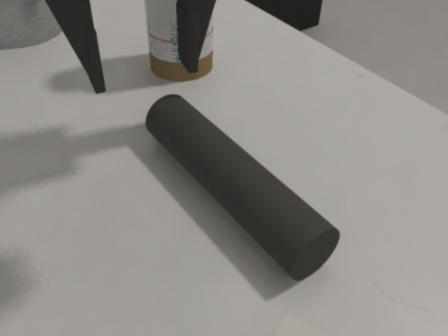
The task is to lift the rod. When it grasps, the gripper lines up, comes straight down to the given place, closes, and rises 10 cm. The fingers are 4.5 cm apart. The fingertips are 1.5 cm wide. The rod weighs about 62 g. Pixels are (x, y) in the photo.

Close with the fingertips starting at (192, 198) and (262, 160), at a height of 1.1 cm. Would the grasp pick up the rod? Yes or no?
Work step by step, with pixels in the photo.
Way in: clear.
The fingers overlap it by 1.7 cm from their tips.
Width at the pads: 2.7 cm
Once gripped, the pads press on it head-on.
Weight: about 62 g
Center of mass: (229, 174), 0.1 cm horizontally from the middle of where it's gripped
The pads can hold that.
Answer: Yes
